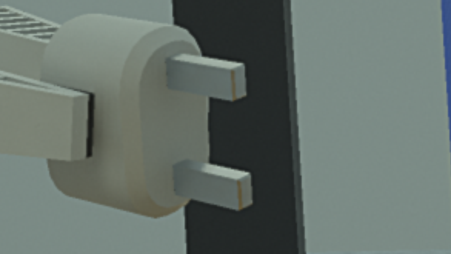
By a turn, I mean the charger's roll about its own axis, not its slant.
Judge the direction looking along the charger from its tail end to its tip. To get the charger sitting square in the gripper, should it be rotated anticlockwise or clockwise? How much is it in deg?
9 deg anticlockwise
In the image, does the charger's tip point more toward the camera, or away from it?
Toward
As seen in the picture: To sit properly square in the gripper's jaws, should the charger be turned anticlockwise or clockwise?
Clockwise
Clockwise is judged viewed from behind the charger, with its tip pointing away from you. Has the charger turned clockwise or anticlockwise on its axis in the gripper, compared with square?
Clockwise
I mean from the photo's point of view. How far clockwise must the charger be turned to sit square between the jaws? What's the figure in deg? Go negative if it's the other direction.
9
